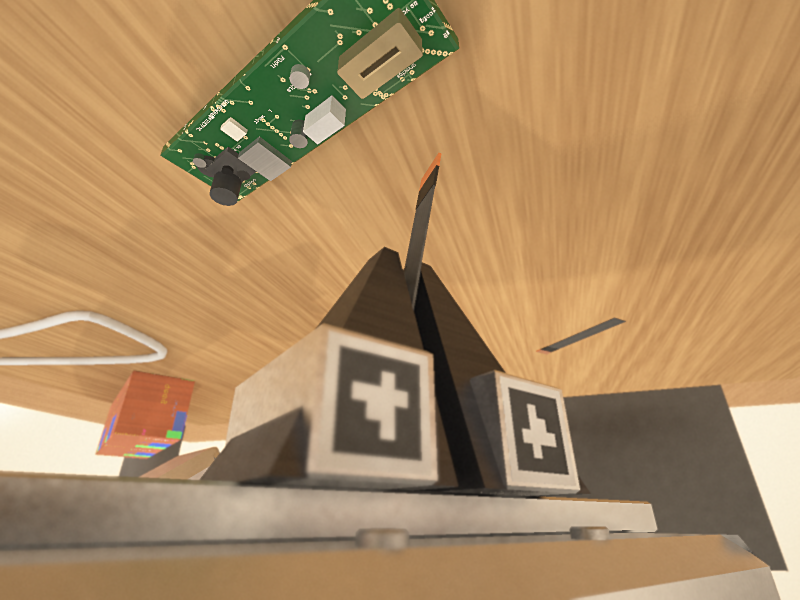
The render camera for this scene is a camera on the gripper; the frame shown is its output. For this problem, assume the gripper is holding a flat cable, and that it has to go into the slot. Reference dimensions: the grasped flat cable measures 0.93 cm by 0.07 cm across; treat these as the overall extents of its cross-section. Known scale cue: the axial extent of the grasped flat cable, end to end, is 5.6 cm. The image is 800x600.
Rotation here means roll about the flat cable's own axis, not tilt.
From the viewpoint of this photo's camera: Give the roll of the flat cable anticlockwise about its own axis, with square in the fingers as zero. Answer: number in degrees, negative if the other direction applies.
14.5
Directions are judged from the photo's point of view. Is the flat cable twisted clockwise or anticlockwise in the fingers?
Anticlockwise
